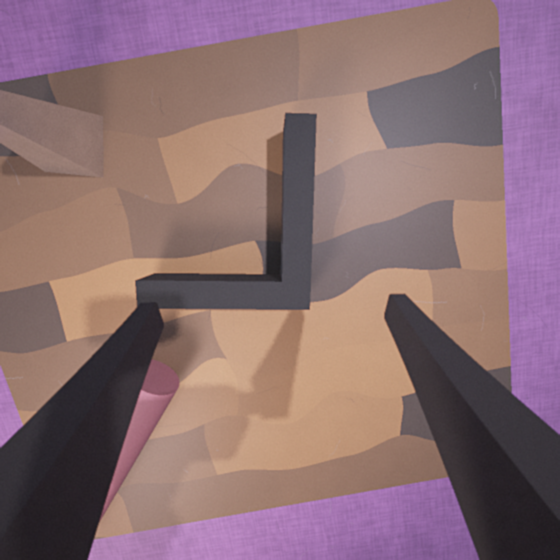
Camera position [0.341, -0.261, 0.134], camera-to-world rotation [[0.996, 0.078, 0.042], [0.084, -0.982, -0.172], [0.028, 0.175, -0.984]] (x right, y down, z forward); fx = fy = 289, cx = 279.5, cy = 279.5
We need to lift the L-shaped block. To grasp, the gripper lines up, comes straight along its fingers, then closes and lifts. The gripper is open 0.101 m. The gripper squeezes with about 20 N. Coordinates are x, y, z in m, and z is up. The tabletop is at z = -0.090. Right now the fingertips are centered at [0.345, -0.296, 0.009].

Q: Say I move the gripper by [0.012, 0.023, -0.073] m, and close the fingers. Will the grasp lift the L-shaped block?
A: Yes.

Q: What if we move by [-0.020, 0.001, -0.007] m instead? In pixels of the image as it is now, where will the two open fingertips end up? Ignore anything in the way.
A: [122, 302] and [339, 294]

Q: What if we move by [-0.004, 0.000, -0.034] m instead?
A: [175, 295] and [355, 288]

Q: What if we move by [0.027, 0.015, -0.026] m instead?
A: [231, 275] and [420, 269]

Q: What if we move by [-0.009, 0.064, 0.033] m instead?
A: [88, 133] and [429, 125]

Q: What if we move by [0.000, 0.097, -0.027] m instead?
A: [184, 102] and [393, 98]

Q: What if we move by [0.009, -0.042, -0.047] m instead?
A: [203, 355] and [361, 349]

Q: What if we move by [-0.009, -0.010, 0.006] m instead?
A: [134, 338] and [368, 329]
